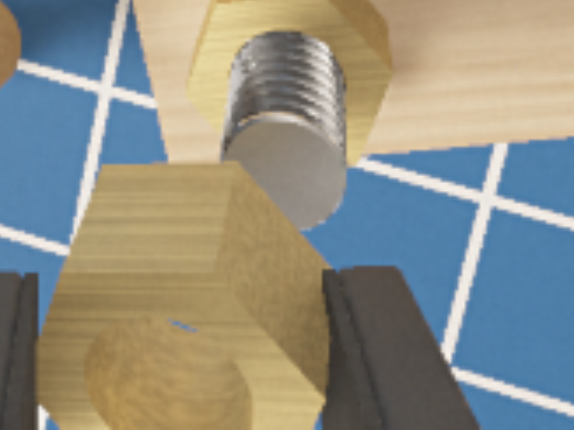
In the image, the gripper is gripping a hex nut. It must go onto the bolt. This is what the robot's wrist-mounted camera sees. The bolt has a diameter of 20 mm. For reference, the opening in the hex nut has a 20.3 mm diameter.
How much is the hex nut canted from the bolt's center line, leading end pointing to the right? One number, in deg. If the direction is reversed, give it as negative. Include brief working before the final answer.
Leading end at [196, 268]
10 mm back along its center line: [180, 337]
If it were straight, that would be at [186, 333]
The difference has a component of 6.0 px to the left
At about 8.25 px/mm, that's 6.0 / 8.25 = 0.7 mm
Its tail end leans asin(0.7 / 10) = 4° that way, so its leading end points to the right
=> 4
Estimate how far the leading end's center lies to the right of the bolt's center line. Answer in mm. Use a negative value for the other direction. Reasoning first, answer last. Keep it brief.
Leading end at [196, 268], bolt at [282, 175]
Gap along the axis ≈ 21.0 mm
Pushed straight on, it lands at [213, 160]
Its miss has a component of 70.7 px to the left
Scale that way ≈ 6.65 px/mm
Offset = 70.7 / 6.65 = 10.6 mm
=> -10.6
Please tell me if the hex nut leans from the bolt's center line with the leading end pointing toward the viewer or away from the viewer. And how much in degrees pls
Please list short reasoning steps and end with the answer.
If it were straight, the hex nut would be seen about 42° from end-on
It's seen about 47° from end-on
Its tail end leans 47 - 42 = 5° away from the viewer, so its leading end points toward the viewer
=> 5° toward
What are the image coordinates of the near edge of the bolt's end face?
[288, 121]
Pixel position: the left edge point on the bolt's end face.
[223, 164]
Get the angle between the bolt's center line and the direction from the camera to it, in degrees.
37
